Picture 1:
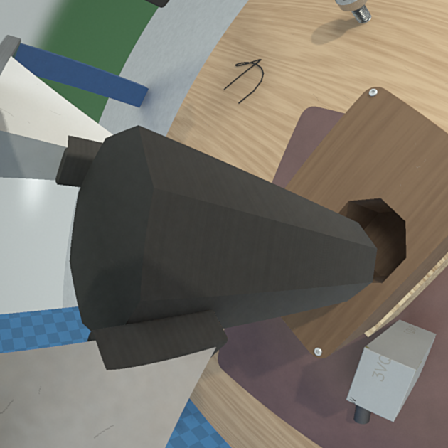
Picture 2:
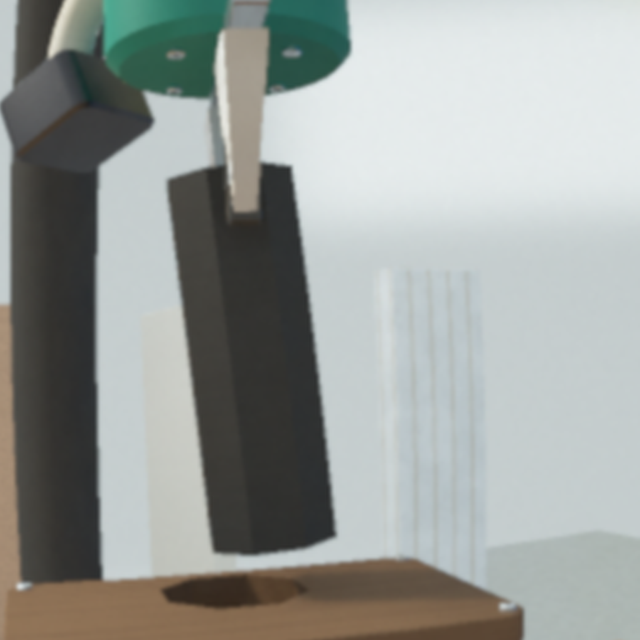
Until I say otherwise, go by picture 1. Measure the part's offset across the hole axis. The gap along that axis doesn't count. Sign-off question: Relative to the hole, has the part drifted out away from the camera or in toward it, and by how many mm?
Out away from the camera, 8 mm
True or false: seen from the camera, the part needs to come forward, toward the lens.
True
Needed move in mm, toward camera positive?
8 mm
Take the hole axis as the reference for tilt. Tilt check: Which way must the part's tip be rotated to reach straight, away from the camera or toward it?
The tip must be rotated 3° toward the camera.
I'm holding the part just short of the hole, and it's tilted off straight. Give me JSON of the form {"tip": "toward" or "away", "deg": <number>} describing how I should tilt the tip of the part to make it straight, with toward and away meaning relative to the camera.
{"tip": "toward", "deg": 3}
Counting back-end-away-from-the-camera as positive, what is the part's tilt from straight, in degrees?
-3 degrees
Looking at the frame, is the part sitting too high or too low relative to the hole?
Too low
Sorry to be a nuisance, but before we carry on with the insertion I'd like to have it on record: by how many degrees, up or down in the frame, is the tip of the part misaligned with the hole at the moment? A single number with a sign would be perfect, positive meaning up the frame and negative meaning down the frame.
-4°
